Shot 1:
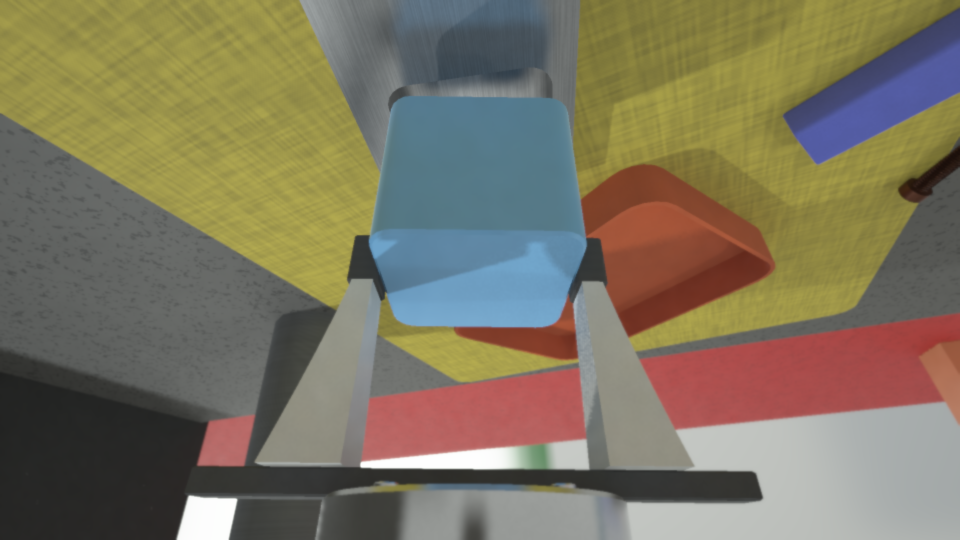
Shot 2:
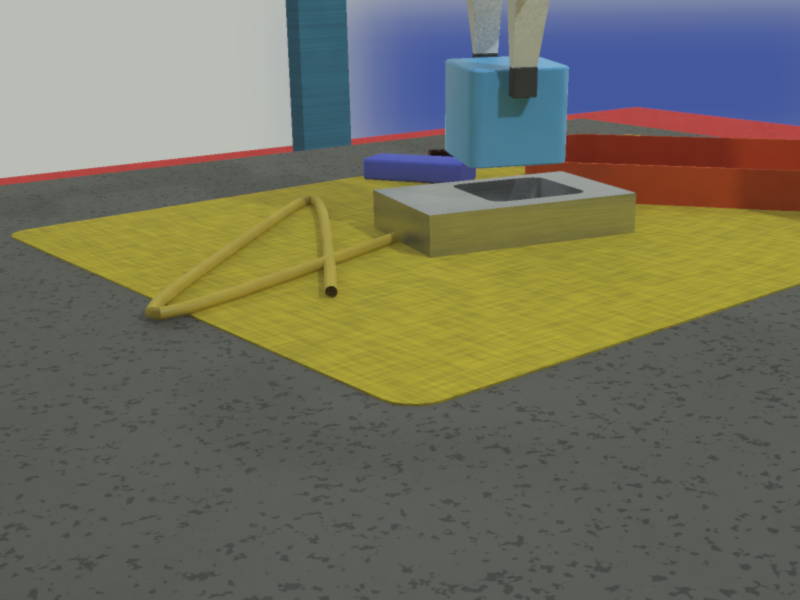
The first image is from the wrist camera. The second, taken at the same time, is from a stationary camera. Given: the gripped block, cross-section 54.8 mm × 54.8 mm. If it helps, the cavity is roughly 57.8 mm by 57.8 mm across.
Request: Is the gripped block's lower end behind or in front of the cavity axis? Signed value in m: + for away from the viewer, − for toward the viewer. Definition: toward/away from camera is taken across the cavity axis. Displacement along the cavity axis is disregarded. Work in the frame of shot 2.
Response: -0.0030
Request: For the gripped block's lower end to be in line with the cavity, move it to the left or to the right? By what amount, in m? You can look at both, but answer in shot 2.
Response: 0.0076 m right
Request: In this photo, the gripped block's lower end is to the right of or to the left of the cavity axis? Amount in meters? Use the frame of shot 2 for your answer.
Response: 0.0076 m left
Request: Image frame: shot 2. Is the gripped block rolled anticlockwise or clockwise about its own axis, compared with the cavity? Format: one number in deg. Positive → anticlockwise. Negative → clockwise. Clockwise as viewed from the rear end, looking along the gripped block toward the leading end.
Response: -9
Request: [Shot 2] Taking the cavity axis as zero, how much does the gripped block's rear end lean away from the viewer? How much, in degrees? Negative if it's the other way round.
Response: -3
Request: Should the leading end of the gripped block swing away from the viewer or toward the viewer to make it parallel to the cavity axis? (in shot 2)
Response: Toward
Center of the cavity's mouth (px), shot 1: (477, 142)
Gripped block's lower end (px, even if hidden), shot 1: (478, 162)
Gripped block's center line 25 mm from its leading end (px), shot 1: (478, 218)
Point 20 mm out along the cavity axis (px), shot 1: (479, 181)
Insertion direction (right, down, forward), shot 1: [-0.04, -0.85, 0.53]
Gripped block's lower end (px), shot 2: (503, 156)
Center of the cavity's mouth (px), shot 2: (517, 188)
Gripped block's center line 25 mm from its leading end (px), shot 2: (504, 110)
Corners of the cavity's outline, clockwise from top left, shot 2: (448, 185), (537, 176), (589, 192), (494, 202)
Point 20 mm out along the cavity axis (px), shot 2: (517, 152)
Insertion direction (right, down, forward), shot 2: [0.02, 0.96, 0.27]
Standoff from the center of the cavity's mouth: 0.0186 m
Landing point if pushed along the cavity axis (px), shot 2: (503, 189)
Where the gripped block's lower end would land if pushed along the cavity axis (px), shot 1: (476, 125)
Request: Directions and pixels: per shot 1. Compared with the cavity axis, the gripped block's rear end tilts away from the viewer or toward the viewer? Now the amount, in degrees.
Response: 0 deg
